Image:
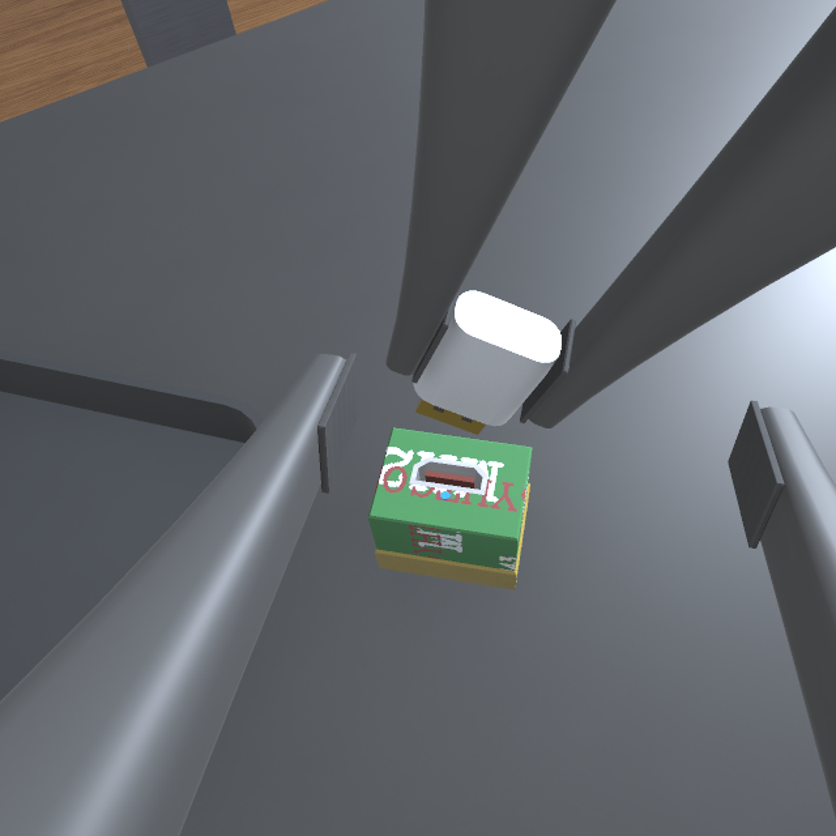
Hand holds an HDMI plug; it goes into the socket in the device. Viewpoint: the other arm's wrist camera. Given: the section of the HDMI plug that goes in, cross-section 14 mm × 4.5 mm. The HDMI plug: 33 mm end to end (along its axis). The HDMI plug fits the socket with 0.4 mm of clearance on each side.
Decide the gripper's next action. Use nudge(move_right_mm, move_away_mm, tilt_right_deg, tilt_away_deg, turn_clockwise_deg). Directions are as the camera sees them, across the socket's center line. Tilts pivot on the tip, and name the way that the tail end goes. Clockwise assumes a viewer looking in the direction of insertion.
nudge(-0.6, -4.4, -20, 5, -1)
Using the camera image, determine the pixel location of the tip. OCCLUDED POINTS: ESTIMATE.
[448, 415]
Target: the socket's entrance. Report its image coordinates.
[449, 474]
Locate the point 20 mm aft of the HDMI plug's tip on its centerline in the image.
[482, 365]
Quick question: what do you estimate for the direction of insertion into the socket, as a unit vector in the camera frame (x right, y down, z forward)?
[0.02, 0.53, 0.84]
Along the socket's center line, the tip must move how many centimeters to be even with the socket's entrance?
1.75 cm
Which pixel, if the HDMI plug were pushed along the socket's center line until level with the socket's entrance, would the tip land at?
[451, 457]
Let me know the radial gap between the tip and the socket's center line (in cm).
0.45 cm
